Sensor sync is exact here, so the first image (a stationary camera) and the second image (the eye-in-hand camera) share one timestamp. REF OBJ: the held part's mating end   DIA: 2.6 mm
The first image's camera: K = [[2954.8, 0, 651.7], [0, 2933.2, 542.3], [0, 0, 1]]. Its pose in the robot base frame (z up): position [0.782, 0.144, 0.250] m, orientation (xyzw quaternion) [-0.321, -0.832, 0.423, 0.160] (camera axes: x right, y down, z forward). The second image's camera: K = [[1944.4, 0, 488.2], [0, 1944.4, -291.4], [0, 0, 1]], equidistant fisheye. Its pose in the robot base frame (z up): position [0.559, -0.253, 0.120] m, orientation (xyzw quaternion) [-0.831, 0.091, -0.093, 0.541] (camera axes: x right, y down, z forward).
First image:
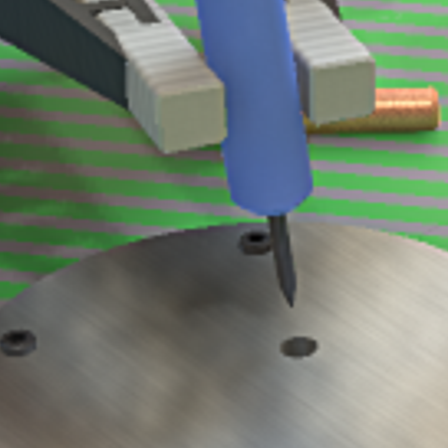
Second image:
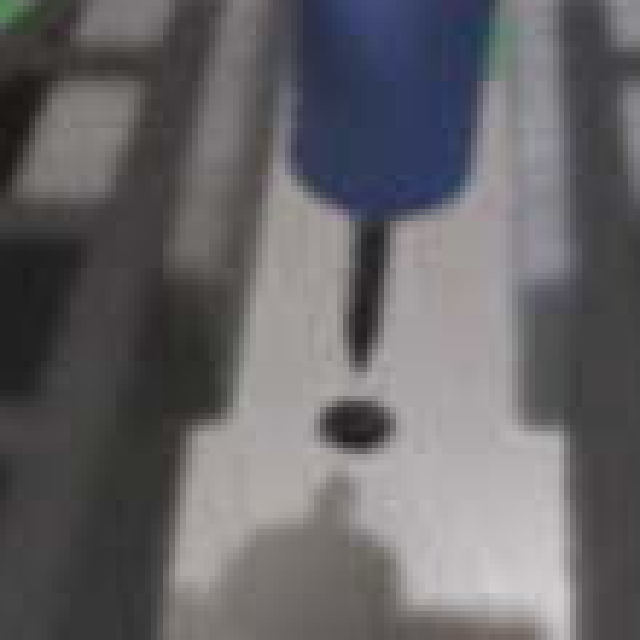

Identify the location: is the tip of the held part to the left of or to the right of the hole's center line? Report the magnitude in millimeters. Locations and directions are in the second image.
0.0 mm
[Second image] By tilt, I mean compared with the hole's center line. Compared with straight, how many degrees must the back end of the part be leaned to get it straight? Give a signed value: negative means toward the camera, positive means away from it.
+2°
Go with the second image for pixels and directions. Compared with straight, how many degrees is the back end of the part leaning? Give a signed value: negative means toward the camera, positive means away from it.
-2°
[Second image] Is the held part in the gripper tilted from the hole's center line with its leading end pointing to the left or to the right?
left
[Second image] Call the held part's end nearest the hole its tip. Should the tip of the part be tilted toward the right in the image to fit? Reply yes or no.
yes
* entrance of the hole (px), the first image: (298, 347)
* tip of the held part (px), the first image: (291, 307)
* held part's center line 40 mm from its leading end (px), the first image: (249, 55)
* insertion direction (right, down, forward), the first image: [0.01, 0.81, 0.59]
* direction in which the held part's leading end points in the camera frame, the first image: [0.07, 0.81, 0.59]
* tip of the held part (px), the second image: (357, 375)
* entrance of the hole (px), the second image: (356, 425)
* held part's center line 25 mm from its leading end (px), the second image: (388, 83)
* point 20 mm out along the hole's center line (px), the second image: (361, 203)
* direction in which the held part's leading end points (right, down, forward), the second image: [-0.11, 0.90, 0.43]
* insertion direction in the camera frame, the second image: [-0.06, 0.92, 0.40]
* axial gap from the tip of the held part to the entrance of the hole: 6.1 mm
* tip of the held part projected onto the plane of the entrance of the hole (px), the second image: (356, 438)
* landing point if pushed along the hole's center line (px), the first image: (295, 343)
